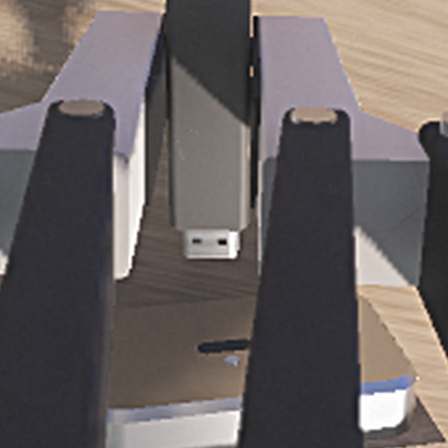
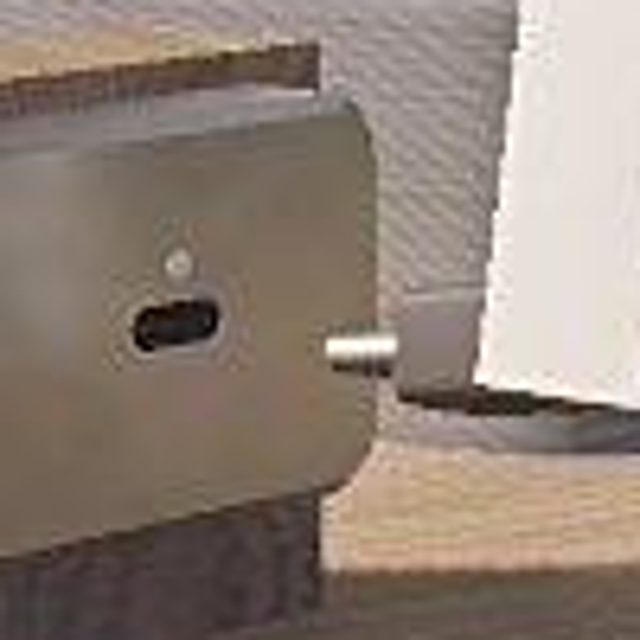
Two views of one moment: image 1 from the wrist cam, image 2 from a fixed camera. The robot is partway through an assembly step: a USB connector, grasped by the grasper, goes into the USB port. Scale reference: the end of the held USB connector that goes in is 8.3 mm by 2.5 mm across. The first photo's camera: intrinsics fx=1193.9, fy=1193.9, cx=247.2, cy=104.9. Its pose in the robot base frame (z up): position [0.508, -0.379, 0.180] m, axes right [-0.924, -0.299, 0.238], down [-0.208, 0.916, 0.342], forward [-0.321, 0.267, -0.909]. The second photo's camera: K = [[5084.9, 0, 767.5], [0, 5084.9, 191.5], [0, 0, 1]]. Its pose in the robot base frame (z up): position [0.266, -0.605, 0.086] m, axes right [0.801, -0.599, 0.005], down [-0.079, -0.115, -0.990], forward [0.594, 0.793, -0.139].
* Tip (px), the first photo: [209, 254]
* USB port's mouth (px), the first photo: [225, 346]
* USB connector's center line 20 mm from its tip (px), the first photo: [209, 139]
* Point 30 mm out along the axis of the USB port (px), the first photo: [230, 164]
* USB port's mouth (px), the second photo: [176, 324]
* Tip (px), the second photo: [361, 359]
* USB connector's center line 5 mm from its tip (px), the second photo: [418, 355]
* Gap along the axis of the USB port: 15.2 mm
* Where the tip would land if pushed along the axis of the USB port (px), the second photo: [201, 336]
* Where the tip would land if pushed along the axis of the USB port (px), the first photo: [207, 343]

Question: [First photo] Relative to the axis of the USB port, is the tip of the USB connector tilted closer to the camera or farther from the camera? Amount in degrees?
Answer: 9.7° farther

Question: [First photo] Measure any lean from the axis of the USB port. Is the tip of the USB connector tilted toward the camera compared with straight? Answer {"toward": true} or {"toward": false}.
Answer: {"toward": false}

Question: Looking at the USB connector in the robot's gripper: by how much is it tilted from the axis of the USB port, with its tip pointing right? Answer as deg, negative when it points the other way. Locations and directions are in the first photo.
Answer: 1.1

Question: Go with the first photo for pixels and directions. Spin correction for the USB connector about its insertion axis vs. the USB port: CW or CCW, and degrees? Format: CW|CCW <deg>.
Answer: CCW 13.9

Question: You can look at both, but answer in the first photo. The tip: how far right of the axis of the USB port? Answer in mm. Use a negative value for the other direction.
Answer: -2.7
